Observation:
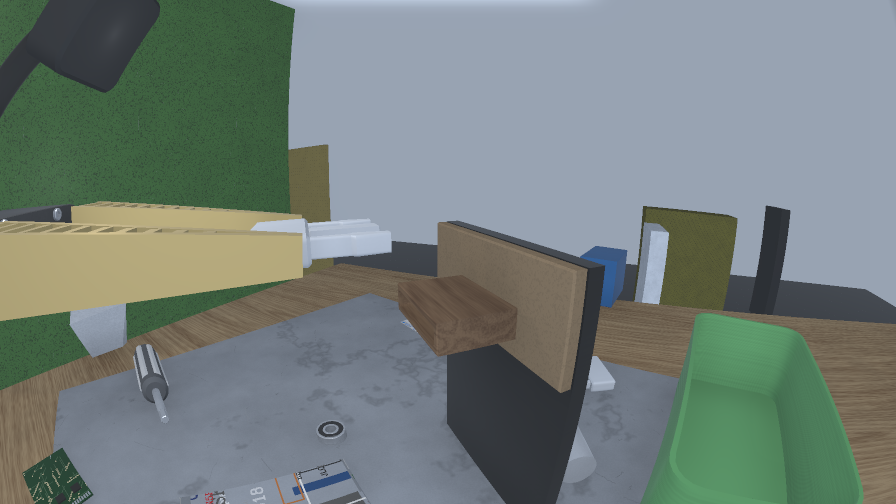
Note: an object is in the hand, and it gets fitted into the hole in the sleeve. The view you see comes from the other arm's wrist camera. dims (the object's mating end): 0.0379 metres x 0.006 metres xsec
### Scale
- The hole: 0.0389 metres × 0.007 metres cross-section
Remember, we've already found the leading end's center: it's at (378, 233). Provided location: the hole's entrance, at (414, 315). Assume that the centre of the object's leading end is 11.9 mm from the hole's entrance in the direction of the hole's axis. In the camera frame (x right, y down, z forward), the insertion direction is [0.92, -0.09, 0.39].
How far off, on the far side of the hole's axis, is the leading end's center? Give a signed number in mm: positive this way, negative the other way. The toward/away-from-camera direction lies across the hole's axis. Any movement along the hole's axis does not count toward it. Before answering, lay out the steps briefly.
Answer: Leading end at (378, 233), hole at (414, 315)
Gap along the axis ≈ 11.9 mm
Pushed straight in, it lands at (412, 230)
Its miss has a component of 8.2 px to the near side
Scale that way ≈ 0.83 px/mm
Offset = 8.2 / 0.83 = 9.9 mm
Final answer: -9.9
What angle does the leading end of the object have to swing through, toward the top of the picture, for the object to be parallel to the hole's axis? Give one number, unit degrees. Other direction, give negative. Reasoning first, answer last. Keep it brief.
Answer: Leading end at (378, 233)
20 mm back along its center line: (317, 238)
If it were straight, that would be at (317, 238)
The difference has a component of 0.0 px toward the top of the picture
At about 3.13 px/mm, that's 0.0 / 3.13 = 0.0 mm
Its rear end leans asin(0.0 / 20) = 0° that way
Final answer: 0
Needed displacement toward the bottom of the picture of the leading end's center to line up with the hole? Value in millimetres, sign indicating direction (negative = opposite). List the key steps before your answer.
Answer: Leading end at (378, 233), hole at (414, 315)
Gap along the axis ≈ 11.9 mm
Pushed straight in, it lands at (412, 230)
Its miss has a component of 84.5 px toward the top of the picture
Scale that way ≈ 2.86 px/mm
Offset = 84.5 / 2.86 = 29.5 mm
Final answer: 29.5
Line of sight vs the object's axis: 78 degrees
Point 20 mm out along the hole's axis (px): (360, 323)
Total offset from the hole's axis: 31.1 mm
